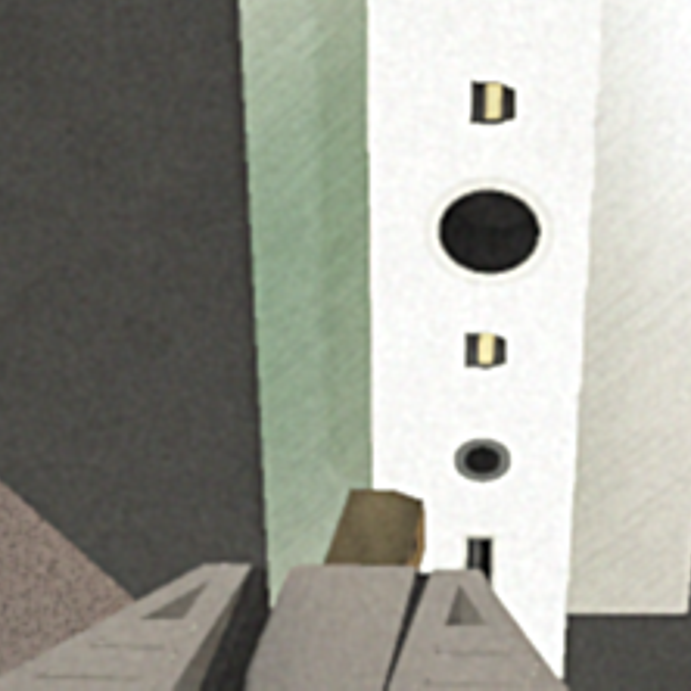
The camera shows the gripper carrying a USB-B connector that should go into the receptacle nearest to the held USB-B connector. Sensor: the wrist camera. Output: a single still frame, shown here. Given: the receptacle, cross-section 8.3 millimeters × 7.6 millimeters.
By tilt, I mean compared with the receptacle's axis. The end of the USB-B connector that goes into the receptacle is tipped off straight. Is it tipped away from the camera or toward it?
away
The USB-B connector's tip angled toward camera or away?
away
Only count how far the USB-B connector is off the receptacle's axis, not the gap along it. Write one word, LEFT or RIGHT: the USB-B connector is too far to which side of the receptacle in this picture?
LEFT
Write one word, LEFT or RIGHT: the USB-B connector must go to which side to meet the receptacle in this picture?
RIGHT
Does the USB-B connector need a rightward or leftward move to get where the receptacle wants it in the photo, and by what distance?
Rightward, 4.3 mm
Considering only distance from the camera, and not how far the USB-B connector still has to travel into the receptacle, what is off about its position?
It is too close to the camera
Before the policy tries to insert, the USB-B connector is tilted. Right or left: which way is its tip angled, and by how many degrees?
Right, 5.2 degrees
